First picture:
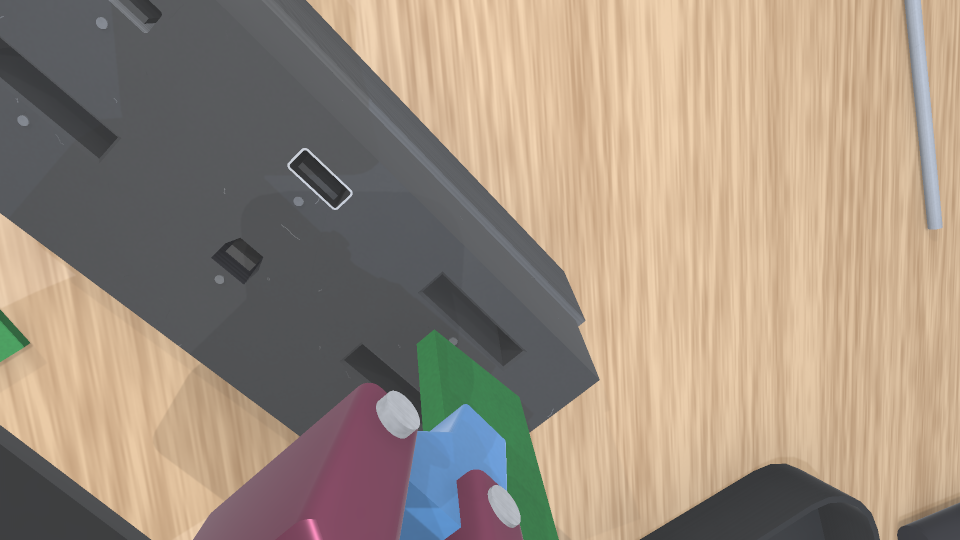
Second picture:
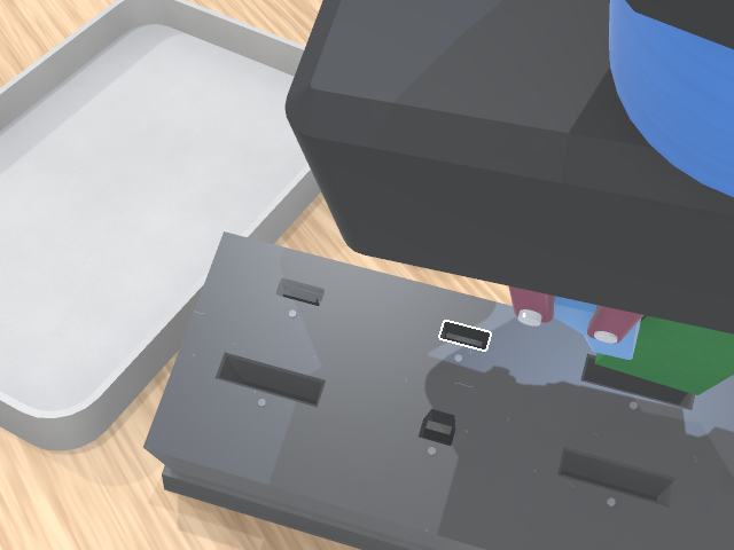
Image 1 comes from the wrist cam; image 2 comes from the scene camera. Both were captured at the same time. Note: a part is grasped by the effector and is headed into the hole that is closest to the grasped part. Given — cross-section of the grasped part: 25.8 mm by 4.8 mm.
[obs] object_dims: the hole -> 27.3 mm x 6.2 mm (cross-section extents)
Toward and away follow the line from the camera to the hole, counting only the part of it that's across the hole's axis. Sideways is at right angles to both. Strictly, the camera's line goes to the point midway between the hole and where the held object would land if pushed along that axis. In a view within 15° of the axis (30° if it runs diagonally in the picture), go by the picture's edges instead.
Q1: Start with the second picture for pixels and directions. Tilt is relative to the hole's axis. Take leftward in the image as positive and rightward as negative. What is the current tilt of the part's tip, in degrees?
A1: 8°
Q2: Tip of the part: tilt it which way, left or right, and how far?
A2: 8° to the right
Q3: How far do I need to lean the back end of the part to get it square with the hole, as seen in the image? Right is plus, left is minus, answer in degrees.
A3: -8°
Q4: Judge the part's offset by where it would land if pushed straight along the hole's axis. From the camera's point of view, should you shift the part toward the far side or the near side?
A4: The far side
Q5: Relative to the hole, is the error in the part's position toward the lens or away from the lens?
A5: Toward the lens
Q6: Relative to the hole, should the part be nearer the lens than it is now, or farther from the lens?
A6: Farther
